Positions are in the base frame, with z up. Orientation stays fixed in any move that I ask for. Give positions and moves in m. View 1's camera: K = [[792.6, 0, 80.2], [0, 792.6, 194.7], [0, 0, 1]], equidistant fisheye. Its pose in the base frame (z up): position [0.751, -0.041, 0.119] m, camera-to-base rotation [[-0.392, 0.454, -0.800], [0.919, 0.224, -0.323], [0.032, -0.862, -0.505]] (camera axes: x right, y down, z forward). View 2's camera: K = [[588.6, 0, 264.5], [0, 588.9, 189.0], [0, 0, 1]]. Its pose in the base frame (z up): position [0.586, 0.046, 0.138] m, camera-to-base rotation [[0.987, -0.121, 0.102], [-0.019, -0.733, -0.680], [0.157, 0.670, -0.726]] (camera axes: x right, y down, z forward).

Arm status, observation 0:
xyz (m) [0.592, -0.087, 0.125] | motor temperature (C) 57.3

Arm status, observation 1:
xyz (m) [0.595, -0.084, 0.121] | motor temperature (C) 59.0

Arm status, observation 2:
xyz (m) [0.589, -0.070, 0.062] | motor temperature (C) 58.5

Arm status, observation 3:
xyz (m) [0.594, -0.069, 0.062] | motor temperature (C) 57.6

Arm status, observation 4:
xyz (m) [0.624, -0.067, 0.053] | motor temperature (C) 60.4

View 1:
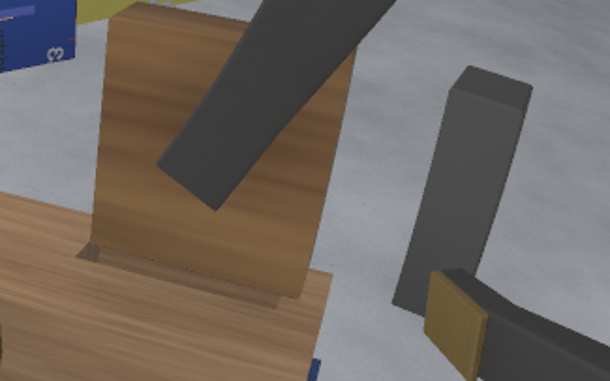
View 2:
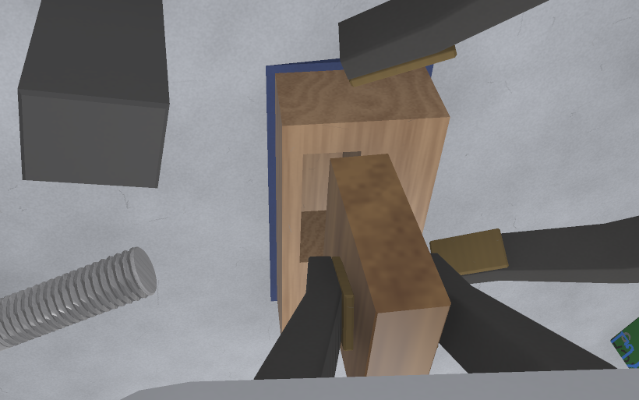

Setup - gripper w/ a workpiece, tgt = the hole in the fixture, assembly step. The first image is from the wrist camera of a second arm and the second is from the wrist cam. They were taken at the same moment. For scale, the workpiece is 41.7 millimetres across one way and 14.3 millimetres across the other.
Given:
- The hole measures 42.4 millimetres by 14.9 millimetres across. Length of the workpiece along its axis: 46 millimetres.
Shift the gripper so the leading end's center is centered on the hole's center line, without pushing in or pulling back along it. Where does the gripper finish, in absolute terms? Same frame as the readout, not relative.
[0.619, -0.071, 0.052]
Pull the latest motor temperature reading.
60.4 C
